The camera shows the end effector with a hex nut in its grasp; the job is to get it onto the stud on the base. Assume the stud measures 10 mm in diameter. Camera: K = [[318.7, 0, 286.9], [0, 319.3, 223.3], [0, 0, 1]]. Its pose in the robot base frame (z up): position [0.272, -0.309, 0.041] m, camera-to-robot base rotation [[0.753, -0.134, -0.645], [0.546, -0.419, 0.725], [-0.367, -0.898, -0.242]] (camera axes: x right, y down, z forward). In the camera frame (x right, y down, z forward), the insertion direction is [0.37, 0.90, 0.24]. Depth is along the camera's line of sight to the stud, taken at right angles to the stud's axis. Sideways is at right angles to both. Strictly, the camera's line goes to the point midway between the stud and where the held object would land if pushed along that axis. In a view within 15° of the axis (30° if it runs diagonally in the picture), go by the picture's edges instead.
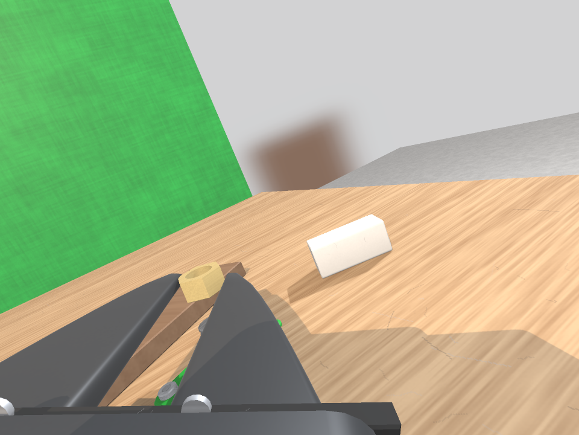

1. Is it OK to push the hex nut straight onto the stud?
Not yet. Tilt the hex nut's back end 4 degrees to the left, pivoting on its leading end. Shift the hex nut 4.0 mm to the left and 8.3 mm toward the viewer. Then guide it straight on.
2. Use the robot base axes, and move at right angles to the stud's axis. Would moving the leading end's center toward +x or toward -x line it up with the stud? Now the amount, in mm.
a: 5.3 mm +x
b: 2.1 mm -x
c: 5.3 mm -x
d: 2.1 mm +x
a
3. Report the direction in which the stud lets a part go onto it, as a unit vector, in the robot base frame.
[0.00, 0.00, -1.00]
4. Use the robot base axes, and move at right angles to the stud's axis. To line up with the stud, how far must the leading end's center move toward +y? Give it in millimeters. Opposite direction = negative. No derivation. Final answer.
-7.5
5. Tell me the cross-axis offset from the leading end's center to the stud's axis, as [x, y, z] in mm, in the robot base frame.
[5.3, -7.5, 0.0]
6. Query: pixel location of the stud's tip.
x=209, y=321
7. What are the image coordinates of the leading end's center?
x=206, y=290
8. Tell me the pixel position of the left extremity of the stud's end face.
x=198, y=328
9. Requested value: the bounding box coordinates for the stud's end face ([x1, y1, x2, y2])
[197, 313, 221, 330]
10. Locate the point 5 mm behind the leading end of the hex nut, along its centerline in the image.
x=201, y=279
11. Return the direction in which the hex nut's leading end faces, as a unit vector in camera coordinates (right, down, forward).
[0.30, 0.93, 0.23]
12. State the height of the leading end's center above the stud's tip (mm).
8.7
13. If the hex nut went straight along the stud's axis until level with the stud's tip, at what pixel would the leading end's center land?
x=215, y=309
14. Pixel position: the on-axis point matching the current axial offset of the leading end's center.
x=199, y=302
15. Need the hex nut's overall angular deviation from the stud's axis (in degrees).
4
